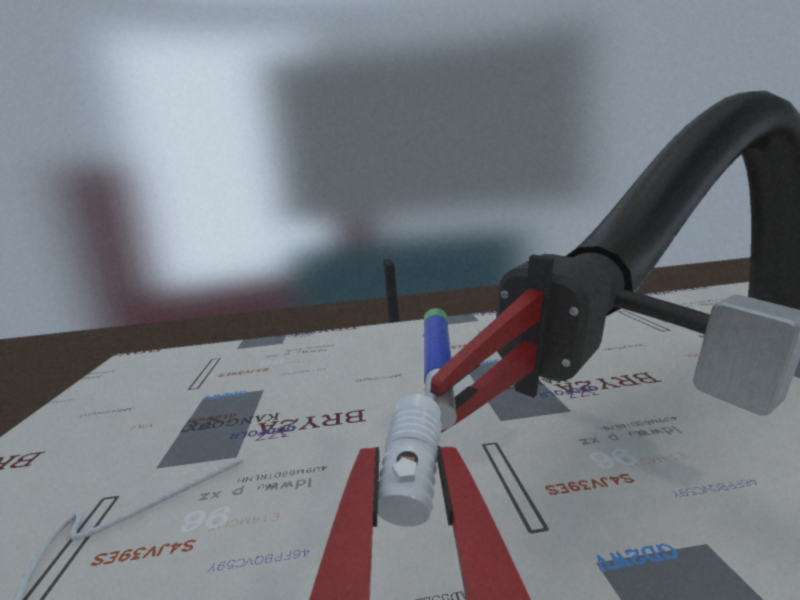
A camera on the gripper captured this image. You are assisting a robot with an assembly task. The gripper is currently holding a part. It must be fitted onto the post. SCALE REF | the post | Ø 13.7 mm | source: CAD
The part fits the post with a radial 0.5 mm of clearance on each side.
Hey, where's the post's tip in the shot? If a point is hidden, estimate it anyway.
[440, 417]
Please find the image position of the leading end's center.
[418, 410]
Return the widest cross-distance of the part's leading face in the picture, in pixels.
45
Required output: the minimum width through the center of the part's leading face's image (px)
33
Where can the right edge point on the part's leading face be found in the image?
[440, 412]
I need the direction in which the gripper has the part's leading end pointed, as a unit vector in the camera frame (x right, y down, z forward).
[0.15, -0.49, 0.86]
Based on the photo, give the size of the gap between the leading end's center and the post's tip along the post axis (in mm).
3.8
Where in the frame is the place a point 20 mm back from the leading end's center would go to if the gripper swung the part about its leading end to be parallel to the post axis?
[417, 441]
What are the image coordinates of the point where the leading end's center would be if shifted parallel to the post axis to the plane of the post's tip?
[418, 405]
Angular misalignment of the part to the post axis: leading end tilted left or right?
right
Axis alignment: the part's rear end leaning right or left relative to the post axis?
left
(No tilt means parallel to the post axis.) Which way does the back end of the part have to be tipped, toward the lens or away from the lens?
Toward the lens
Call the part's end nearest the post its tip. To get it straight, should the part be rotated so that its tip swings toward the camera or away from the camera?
Away from the camera
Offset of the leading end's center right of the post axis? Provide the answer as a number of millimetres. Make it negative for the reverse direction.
-9.8
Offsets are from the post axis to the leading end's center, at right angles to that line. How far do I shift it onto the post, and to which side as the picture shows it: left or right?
9.8 mm to the right
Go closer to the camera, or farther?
Farther.
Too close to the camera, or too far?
Too close.
